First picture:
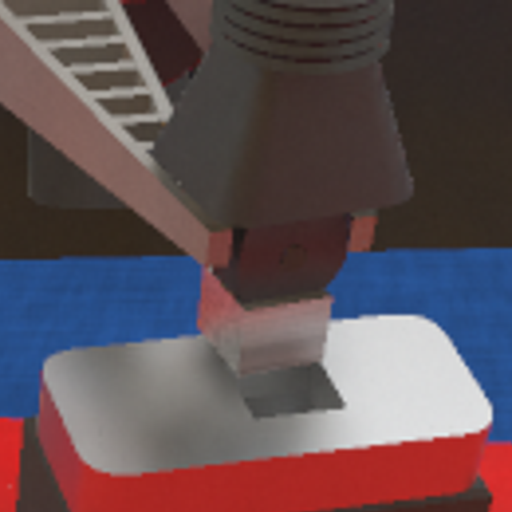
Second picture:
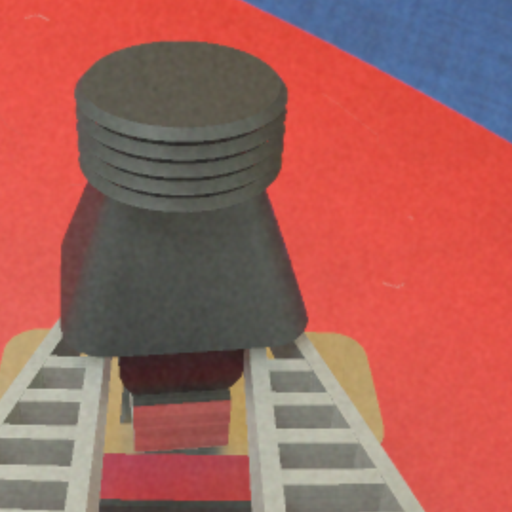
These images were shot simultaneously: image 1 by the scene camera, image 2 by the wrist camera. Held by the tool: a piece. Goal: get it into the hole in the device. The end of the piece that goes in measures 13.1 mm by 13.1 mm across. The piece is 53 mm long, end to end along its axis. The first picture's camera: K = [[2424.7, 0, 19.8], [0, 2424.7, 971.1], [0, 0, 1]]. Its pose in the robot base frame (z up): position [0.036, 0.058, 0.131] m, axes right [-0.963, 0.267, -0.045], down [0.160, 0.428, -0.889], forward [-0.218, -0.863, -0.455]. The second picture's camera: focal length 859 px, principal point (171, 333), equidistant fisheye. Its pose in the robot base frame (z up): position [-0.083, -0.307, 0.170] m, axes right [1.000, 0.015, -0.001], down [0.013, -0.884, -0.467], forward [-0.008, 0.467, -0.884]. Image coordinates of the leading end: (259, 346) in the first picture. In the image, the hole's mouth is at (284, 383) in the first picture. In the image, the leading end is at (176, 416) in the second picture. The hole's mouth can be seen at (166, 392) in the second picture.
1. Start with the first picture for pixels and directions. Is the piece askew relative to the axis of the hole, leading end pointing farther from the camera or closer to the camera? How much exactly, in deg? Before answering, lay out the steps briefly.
If it were straight, the piece would be seen about 56° from end-on
It's seen about 60° from end-on
Its rear end leans 60 - 56 = 4° farther from the camera, so its leading end points closer to the camera
Final answer: closer, 4 degrees

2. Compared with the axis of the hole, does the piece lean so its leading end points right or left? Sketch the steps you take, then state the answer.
Leading end at (259, 346)
30 mm back along its center line: (285, 140)
If it were straight, that would be at (291, 149)
The difference has a component of 7.7 px left
At about 7.74 px/mm, that's 7.7 / 7.74 = 1.0 mm
Its rear end leans asin(1.0 / 30) = 2° that way, so its leading end points right
Final answer: right

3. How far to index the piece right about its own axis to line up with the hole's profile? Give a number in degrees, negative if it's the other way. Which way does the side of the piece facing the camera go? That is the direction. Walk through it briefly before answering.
Across its leading end, its midline runs from (218, 353) to (299, 338)
Matched to the hole, that would run from (217, 350) to (301, 341)
So it's rolled about 6° right
Final answer: -6

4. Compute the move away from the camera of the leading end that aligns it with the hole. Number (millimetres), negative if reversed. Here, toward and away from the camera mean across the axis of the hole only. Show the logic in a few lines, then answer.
The first picture: leading end at (259, 346), hole at (284, 383)
The second picture: leading end at (176, 416), hole at (166, 392)
Let g be the gap along the axis, d the offset away from the first picture's camera, and s the offset to the right in the first picture
s ≈ -4.2 mm
In the first picture it looks 4.5 mm out along the axis: 0.82 g + 0.57 d = 4.5
In the second picture it looks -3.4 mm out along the axis: 0.73 g - 0.61 d + 0.3 s = -3.4
Solving: g = 1.7 mm, d = 5.5 mm
Final answer: -5.5

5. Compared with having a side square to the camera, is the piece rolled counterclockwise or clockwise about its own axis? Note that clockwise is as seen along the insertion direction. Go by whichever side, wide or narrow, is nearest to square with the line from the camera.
counterclockwise

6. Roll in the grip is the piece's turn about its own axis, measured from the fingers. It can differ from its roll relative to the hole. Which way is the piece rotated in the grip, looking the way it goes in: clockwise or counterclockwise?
counterclockwise

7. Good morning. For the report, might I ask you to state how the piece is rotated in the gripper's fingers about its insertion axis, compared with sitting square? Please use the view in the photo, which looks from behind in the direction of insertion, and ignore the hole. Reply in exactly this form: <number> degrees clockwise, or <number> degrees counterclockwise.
6 degrees counterclockwise
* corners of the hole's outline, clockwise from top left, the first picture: (222, 359), (313, 349), (347, 408), (253, 419)
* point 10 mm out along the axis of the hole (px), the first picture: (295, 321)
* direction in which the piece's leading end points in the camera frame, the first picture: [-0.04, 0.70, 0.71]
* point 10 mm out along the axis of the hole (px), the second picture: (167, 342)
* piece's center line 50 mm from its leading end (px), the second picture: (181, 107)
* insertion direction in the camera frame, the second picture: [-0.01, 0.78, 0.63]
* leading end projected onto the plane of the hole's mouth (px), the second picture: (176, 424)
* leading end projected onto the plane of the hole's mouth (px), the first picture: (257, 356)

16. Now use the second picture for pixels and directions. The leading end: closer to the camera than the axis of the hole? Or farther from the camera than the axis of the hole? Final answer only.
closer
